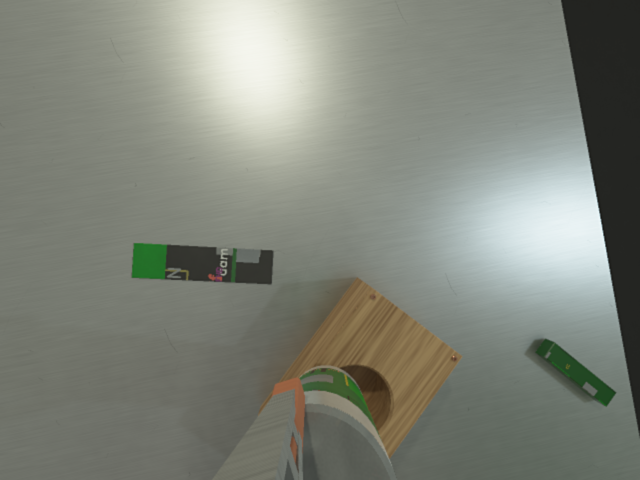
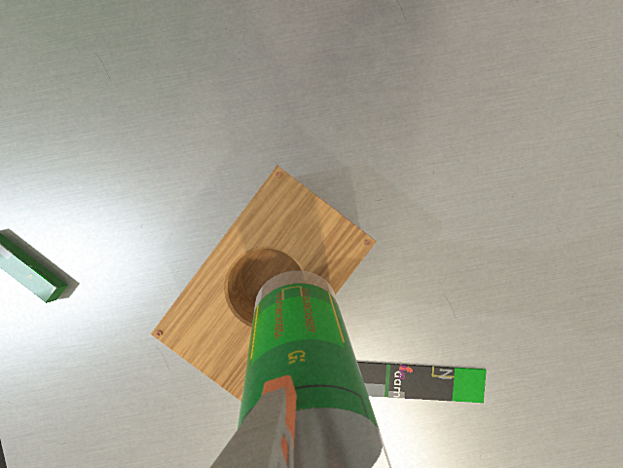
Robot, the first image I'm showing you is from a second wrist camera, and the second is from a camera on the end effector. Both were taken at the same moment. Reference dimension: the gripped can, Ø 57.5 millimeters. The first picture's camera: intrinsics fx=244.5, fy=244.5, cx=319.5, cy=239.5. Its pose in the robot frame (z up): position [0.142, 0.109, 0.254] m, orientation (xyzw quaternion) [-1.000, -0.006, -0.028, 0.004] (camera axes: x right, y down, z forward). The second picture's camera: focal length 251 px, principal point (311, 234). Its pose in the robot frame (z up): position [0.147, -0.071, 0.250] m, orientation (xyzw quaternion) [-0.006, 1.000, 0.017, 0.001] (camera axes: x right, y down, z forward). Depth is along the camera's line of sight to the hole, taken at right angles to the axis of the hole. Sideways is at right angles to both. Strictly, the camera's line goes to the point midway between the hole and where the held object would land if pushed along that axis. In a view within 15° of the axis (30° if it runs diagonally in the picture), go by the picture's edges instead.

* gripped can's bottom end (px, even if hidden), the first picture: (326, 407)
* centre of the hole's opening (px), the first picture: (354, 404)
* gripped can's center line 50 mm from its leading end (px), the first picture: (322, 433)
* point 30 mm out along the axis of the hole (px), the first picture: (363, 433)
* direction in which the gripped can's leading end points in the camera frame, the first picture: [0.06, 0.36, 0.93]
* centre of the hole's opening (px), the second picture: (266, 288)
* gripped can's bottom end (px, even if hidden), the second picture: (296, 303)
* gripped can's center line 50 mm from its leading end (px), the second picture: (301, 362)
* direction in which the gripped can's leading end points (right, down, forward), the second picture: [-0.12, -0.38, 0.92]
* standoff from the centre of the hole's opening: 13.5 mm
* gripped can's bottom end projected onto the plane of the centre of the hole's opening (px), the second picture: (297, 298)
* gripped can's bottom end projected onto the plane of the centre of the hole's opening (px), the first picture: (324, 396)
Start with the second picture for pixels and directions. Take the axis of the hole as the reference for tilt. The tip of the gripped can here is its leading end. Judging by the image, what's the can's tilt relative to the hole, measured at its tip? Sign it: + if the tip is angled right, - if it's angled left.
-14.5°
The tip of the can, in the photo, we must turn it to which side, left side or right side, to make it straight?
right
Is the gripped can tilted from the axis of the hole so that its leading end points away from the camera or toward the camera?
toward
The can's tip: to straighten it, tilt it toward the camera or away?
Away, by 16.3°.
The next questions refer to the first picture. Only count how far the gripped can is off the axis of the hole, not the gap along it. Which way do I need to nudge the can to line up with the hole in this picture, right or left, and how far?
Right, 22.0 mm
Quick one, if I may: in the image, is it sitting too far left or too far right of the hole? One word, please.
left
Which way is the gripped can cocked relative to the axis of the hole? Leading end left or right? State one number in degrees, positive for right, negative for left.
+2.4
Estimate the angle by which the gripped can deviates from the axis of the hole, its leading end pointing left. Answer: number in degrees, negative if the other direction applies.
-2.4
